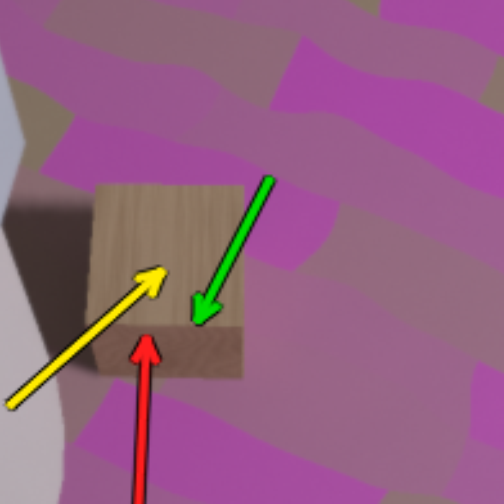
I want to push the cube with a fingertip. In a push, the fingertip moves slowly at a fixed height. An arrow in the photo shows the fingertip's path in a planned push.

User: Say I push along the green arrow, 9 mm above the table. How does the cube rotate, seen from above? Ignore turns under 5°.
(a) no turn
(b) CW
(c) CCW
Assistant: b
